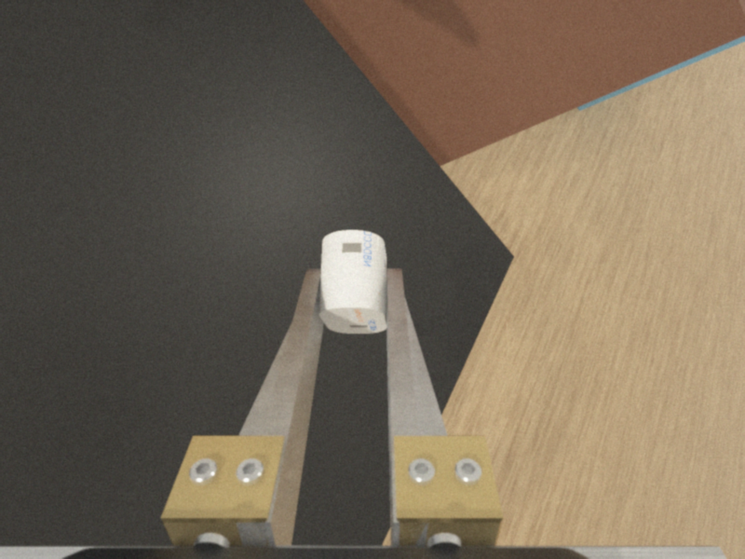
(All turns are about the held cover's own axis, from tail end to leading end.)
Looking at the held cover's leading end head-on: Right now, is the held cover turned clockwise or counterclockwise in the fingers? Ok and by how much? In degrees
4° clockwise
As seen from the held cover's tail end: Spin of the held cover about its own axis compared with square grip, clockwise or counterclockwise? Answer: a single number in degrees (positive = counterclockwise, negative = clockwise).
4
